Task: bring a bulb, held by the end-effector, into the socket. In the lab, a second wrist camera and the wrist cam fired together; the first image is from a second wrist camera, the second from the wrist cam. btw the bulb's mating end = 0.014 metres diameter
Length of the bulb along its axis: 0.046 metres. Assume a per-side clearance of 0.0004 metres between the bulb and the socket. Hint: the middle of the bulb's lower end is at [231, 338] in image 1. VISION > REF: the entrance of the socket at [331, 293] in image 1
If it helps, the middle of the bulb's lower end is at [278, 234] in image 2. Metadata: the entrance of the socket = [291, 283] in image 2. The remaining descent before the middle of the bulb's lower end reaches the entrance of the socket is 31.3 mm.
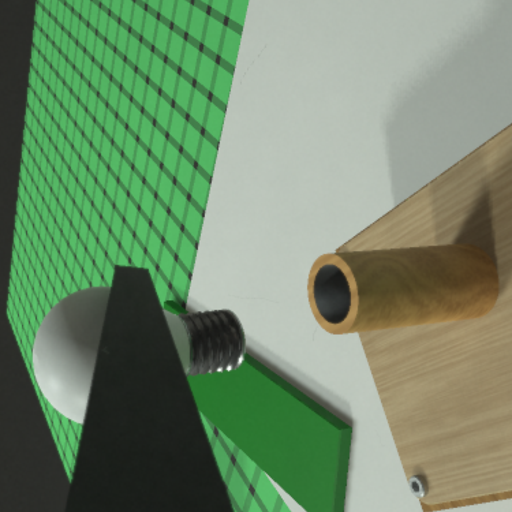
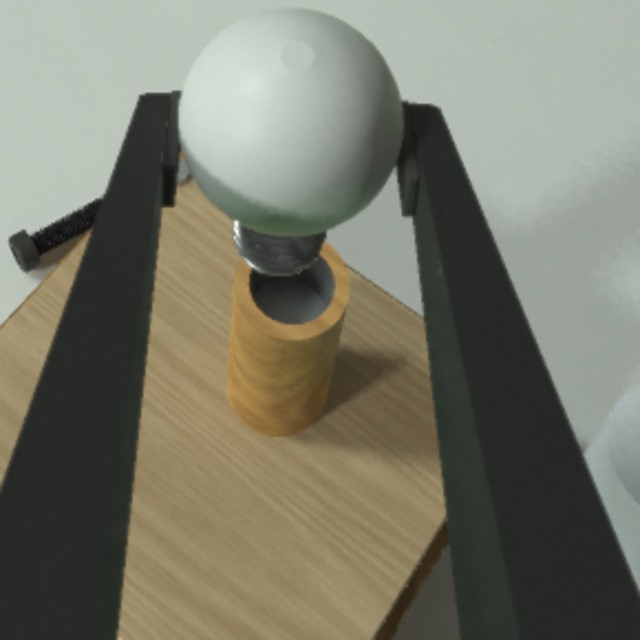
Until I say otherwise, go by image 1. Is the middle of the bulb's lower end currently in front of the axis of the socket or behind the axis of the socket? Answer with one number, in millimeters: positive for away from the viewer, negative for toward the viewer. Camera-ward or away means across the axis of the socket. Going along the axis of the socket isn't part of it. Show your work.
Image 1: leading end at [231, 338], socket at [331, 293]
Image 2: leading end at [278, 234], socket at [291, 283]
Let g be the gap along the axis, d the offset away from image 1's camera, and s the offset downward in image 1
s ≈ 8.0 mm
In image 1 it looks 23.1 mm out along the axis: 0.81 g + 0.59 d - 0.01 s = 23.1
In image 2 it looks -3.0 mm across the axis (right is positive): -0.72 d - 0.69 s = -3.0
Solving: g = 31.2 mm, d = -3.5 mm
=> -3.5

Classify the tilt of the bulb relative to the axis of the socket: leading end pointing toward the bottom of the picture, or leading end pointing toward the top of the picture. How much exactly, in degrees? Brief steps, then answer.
Leading end at [231, 338]
30 mm back along its center line: [107, 354]
If it were straight, that would be at [107, 352]
The difference has a component of 1.8 px toward the bottom of the picture
At about 4.79 px/mm, that's 1.8 / 4.79 = 0.4 mm
Its back end leans asin(0.4 / 30) = 1° that way, so its leading end points toward the top of the picture
=> up, 1°

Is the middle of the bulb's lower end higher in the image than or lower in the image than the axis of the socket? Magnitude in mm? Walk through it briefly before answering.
Leading end at [231, 338], socket at [331, 293]
Gap along the axis ≈ 31.3 mm
Pushed straight in, it lands at [345, 325]
Its miss has a component of 33.2 px toward the bottom of the picture
Scale that way ≈ 4.16 px/mm
Offset = 33.2 / 4.16 = 8.0 mm
=> lower, 8.0 mm
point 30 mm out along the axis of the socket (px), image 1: [224, 304]
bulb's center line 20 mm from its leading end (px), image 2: [286, 165]
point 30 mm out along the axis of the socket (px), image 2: [304, 194]
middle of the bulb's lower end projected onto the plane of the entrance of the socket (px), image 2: [267, 325]
